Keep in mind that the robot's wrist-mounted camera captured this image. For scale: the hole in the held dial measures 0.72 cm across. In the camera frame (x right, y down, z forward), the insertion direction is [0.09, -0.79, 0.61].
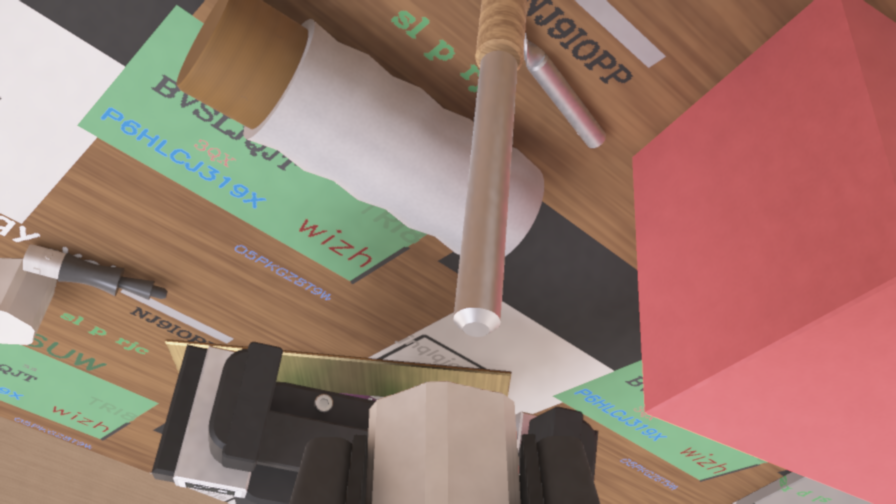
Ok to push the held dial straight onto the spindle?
No. Swing the held dial's rear end 6° left, pivoting on its leading end. Move the held dial 3.4 mm right and 8.7 mm to the near side. Then slide it straight on.
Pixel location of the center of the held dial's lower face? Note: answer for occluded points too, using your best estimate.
(444, 417)
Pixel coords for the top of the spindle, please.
(476, 329)
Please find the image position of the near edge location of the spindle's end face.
(476, 322)
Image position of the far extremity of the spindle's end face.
(475, 336)
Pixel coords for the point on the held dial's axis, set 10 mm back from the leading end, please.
(444, 482)
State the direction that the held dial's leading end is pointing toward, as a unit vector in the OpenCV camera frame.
[0.00, -0.80, 0.60]
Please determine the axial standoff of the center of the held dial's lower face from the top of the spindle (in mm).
10.2
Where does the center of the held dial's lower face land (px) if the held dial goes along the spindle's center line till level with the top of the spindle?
(450, 357)
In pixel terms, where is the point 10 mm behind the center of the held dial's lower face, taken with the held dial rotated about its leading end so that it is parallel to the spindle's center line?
(437, 481)
